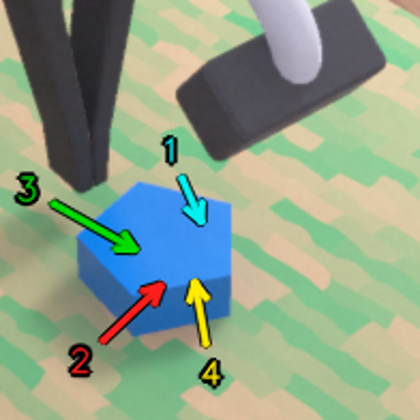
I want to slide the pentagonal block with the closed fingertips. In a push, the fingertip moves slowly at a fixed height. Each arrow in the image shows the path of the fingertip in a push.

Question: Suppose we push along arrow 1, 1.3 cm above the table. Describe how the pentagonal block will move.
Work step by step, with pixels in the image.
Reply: The push goes from [181, 177] to [201, 221].
In the image, it goes mostly down.
The center of mass is at [162, 258]. Projected to the push's height, it's at [162, 252].
The push's line passes right of the center of mass.
Pushing down, right of the center of mass, turns it clockwise.
Answer: It slides, and turns clockwise by about 25° (seen from above).
